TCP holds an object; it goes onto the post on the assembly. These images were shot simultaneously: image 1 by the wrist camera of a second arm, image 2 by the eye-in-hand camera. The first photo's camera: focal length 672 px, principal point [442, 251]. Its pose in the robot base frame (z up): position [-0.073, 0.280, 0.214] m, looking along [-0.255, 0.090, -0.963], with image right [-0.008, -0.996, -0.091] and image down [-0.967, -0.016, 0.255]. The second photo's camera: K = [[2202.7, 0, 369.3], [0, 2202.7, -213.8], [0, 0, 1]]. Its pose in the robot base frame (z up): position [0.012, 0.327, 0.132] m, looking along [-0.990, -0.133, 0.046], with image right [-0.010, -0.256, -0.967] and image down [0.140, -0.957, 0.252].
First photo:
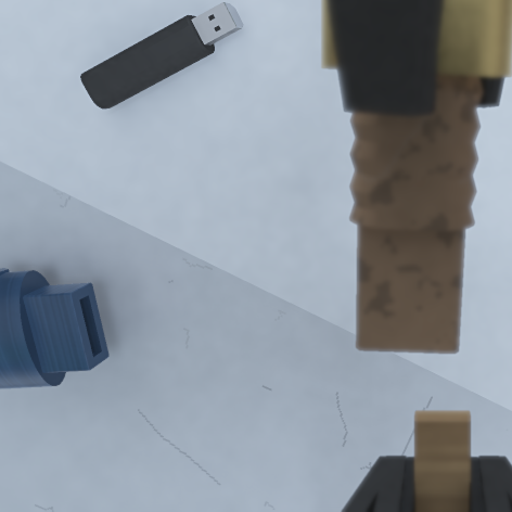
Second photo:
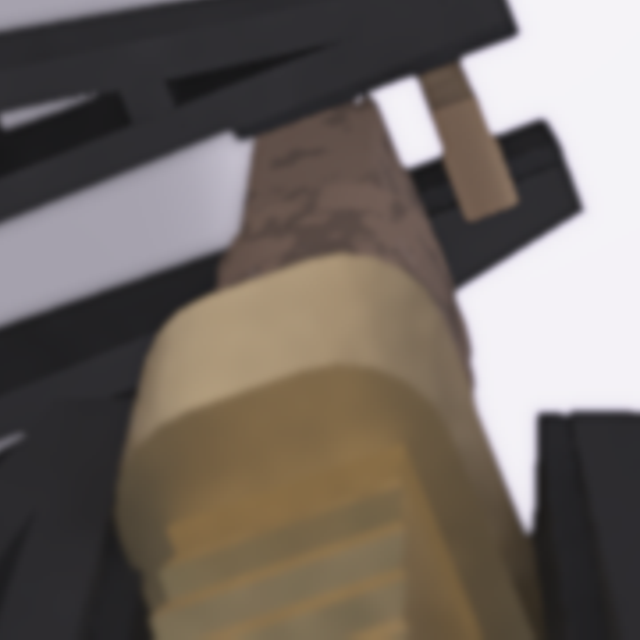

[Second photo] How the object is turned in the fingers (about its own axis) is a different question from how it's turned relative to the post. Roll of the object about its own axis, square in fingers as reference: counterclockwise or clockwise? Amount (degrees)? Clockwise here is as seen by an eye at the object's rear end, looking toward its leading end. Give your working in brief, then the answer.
Across its leading end, its midline runs from [286, 229] to [413, 184]
Square in the fingers, that would run from [281, 205] to [417, 208]
So it's rolled about 22° counterclockwise
Answer: 22° counterclockwise
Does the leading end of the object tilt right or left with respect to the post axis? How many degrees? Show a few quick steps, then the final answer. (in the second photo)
Leading end at [349, 206]
30 mm back along its center line: [341, 490]
If it were straight, that would be at [395, 437]
The difference has a component of 67.2 px left
At about 25.01 px/mm, that's 67.2 / 25.01 = 2.7 mm
Its rear end leans asin(2.7 / 30) = 5° that way, so its leading end points right
Answer: 5° right
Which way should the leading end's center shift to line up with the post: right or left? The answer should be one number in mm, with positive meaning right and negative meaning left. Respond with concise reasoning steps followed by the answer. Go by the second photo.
Leading end at [349, 206], post at [473, 158]
Gap along the axis ≈ 12.2 mm
Pushed straight on, it lands at [337, 143]
Its miss has a component of 125.6 px left
Scale that way ≈ 16.91 px/mm
Offset = 125.6 / 16.91 = 7.4 mm
Answer: 7.4
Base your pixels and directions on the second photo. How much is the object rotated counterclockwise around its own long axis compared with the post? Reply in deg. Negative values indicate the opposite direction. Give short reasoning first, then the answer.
Across its leading end, its midline runs from [286, 229] to [413, 184]
Matched to the post, that would run from [285, 228] to [413, 184]
So it's rolled about 1° counterclockwise
Answer: 1
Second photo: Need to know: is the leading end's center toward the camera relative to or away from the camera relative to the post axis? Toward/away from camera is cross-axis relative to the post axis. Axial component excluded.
toward
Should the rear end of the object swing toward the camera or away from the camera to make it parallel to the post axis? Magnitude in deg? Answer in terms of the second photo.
3° toward
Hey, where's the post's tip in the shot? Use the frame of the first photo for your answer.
[442, 415]
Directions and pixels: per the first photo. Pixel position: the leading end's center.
[408, 340]
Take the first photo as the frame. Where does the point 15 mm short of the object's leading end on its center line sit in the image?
[412, 209]
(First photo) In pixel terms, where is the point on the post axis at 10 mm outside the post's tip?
[442, 339]
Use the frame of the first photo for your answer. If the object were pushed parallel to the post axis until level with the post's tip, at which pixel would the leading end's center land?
[409, 441]
